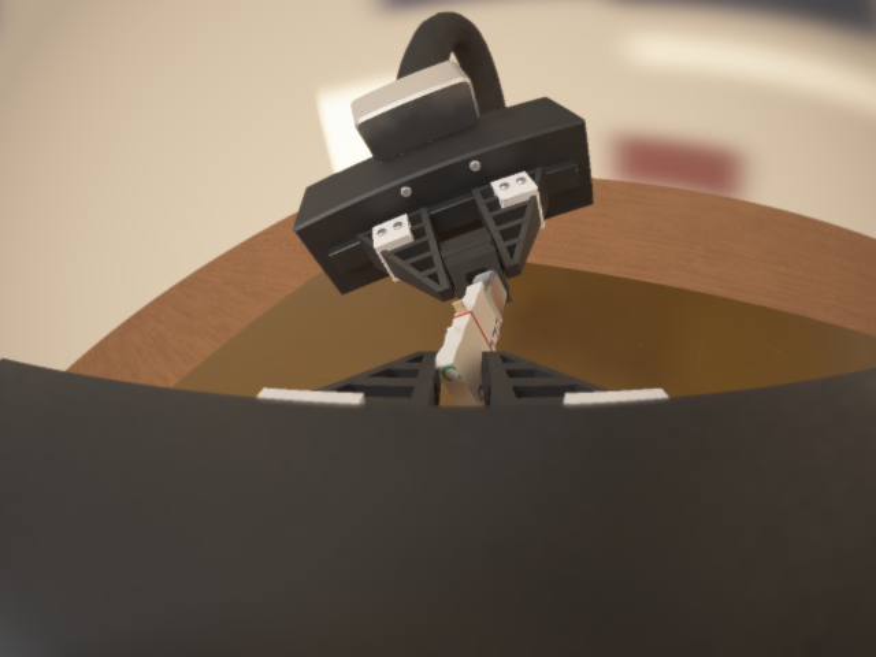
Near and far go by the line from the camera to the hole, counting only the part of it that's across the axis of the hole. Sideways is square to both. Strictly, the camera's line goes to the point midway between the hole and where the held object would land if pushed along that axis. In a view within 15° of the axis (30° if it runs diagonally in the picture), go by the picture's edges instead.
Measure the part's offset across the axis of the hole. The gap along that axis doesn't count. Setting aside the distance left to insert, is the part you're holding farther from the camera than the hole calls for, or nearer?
Nearer
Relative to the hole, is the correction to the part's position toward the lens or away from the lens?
Away from the lens
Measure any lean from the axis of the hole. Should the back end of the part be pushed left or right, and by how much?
Right, 18°
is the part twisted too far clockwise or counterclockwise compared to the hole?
counterclockwise
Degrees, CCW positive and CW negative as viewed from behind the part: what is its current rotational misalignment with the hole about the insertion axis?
8°
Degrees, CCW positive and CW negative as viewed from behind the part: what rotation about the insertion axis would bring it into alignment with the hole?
-8°
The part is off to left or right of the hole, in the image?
Right
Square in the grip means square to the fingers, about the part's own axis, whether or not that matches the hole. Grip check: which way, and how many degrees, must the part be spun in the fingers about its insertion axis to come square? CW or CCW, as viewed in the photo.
CW 28°
